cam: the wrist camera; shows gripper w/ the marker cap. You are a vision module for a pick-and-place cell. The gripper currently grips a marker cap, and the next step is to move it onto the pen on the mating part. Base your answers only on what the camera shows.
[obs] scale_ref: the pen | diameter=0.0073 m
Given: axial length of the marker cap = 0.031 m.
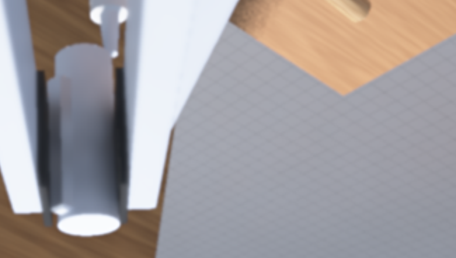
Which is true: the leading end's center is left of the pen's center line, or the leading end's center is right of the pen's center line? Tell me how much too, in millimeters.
4.9 mm left
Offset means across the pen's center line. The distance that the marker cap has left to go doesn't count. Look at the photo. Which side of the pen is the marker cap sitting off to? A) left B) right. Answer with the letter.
A
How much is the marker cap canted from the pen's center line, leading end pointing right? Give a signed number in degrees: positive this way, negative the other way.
0.0
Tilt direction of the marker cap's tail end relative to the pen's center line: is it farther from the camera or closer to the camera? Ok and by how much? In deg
0.0 degrees
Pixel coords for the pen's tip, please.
(111, 54)
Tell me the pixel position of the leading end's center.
(83, 57)
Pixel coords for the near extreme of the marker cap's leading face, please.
(82, 42)
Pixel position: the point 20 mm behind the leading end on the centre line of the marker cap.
(86, 161)
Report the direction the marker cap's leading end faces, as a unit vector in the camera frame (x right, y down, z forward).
[-0.04, -0.93, 0.37]
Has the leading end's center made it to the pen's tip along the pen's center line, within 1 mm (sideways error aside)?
yes
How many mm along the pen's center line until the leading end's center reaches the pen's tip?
0.2 mm
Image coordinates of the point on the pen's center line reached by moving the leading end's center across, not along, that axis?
(111, 54)
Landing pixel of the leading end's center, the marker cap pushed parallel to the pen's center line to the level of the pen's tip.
(83, 56)
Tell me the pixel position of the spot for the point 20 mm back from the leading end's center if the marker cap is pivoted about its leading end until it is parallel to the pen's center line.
(86, 161)
